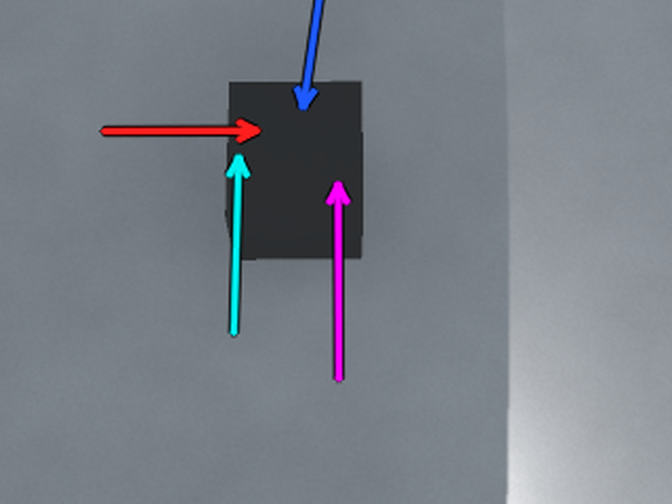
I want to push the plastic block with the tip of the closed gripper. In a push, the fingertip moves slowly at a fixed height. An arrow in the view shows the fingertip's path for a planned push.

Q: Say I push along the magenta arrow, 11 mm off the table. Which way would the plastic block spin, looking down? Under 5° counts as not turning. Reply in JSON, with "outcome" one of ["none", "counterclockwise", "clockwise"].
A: {"outcome": "counterclockwise"}
